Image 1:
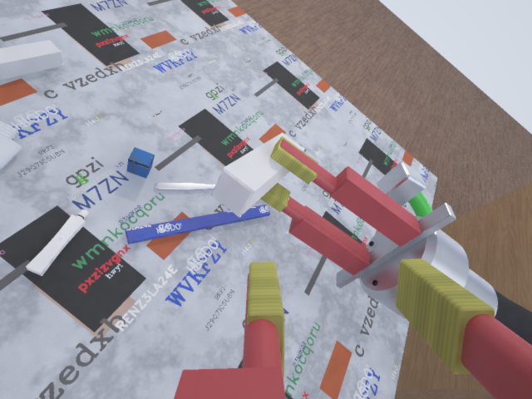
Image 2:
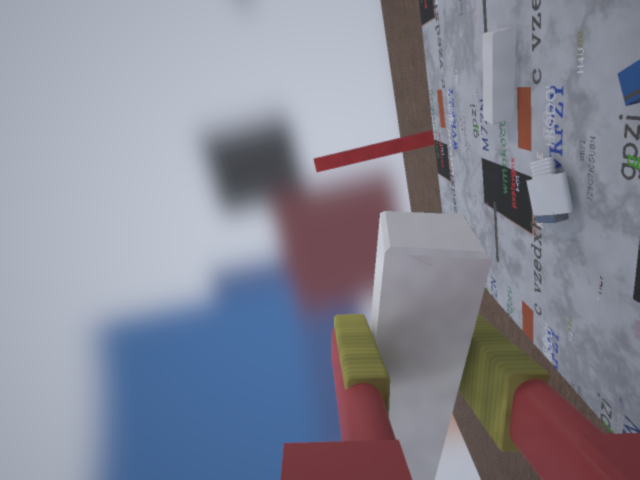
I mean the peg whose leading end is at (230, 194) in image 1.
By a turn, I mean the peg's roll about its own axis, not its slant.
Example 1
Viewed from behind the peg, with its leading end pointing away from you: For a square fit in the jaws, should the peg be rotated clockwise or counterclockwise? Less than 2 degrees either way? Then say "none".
Counterclockwise
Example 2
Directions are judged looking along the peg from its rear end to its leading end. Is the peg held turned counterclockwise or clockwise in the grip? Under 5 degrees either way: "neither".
Clockwise
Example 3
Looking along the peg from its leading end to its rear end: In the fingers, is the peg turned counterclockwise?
Yes
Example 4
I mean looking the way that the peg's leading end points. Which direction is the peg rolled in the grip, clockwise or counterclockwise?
Clockwise
